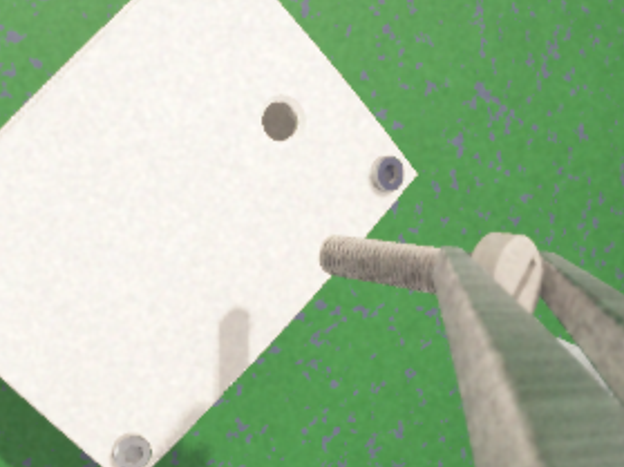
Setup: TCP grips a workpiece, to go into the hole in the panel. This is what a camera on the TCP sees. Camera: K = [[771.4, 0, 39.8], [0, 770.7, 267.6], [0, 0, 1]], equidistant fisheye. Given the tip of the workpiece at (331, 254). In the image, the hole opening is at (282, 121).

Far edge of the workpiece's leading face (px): (345, 254)
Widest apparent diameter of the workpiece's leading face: 40 px
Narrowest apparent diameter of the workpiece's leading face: 27 px
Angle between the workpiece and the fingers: 32°
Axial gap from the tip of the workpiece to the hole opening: 2.2 cm
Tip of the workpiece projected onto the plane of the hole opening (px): (269, 238)
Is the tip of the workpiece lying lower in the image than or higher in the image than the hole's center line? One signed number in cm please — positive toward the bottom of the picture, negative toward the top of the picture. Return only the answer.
2.0
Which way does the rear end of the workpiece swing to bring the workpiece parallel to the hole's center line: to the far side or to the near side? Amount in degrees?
15° to the near side
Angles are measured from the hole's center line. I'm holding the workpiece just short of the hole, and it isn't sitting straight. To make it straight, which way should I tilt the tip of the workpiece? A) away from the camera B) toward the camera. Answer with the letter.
A
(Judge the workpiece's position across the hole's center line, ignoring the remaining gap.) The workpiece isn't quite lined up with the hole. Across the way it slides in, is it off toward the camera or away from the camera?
toward
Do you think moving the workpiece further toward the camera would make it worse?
Yes
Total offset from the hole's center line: 2.0 cm
